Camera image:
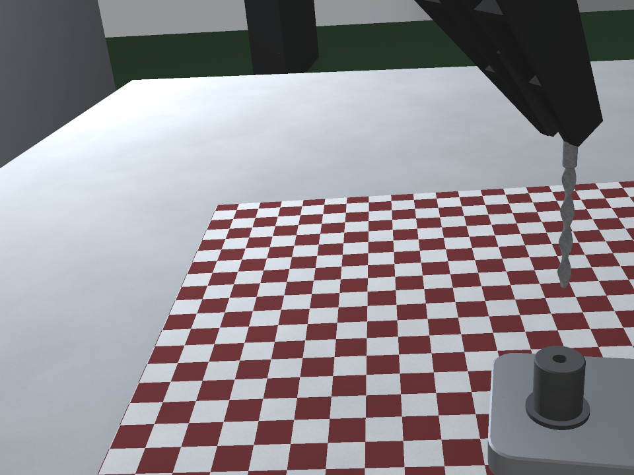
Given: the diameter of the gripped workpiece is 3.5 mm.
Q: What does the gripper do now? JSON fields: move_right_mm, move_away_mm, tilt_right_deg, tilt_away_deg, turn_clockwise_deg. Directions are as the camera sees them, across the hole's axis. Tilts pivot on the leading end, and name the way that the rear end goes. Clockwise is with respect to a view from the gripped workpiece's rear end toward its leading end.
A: {"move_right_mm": 0.0, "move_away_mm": 0.0, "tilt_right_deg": 0, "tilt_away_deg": 0, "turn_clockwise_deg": 0}
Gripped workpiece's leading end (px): [563, 285]
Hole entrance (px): [559, 358]
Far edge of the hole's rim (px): [560, 354]
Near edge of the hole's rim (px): [559, 362]
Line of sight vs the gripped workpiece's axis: 61°
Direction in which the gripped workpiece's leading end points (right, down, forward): [0.09, 0.90, 0.43]
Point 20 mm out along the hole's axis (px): [562, 297]
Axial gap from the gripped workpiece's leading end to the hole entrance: 23.8 mm
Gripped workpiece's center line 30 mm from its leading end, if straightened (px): [568, 181]
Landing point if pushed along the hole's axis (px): [559, 358]
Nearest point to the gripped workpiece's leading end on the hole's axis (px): [563, 285]
